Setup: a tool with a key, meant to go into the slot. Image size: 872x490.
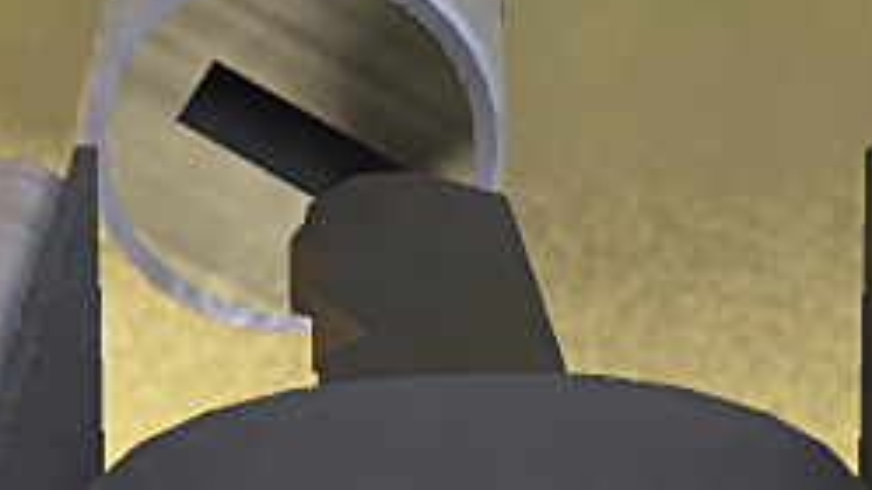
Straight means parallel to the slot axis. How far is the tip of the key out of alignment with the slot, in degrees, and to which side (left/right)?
5.4 degrees, left
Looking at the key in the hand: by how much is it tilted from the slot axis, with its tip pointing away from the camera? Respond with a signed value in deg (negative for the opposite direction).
+4.8
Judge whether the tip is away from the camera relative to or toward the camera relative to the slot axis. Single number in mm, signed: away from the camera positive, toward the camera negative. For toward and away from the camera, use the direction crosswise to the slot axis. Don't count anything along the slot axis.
+1.6
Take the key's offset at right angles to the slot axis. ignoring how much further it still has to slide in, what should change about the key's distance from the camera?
make it closer
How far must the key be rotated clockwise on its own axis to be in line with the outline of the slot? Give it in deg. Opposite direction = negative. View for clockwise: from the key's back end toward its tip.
+31.7
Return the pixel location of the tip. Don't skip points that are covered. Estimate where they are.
(389, 207)
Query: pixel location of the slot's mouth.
(291, 143)
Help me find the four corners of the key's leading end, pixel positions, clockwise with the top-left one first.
(356, 174), (422, 172), (422, 240), (357, 243)
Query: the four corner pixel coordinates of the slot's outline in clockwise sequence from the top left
(214, 58), (406, 167), (366, 228), (175, 120)
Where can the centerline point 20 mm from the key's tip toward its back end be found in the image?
(439, 417)
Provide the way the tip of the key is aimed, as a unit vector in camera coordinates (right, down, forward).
[-0.11, -0.16, 0.98]
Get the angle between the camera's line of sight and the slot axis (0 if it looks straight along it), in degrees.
23.4°
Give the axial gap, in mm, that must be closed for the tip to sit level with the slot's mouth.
1.9 mm
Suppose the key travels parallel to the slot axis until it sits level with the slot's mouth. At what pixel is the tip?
(390, 187)
